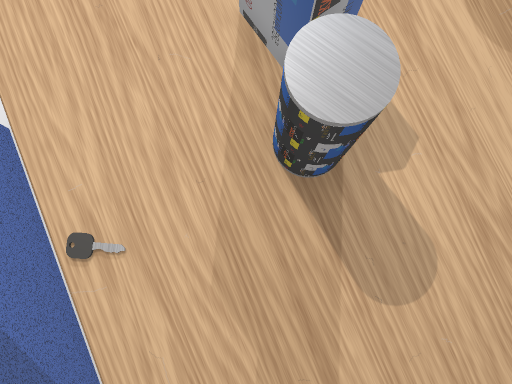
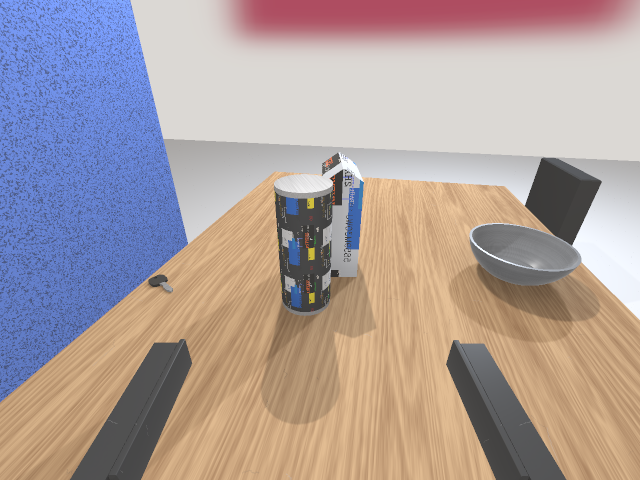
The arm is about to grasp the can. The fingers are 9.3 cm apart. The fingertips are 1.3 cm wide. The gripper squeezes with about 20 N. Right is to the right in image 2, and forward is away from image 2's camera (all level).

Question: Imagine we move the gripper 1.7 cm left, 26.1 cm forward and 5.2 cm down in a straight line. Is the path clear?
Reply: No.
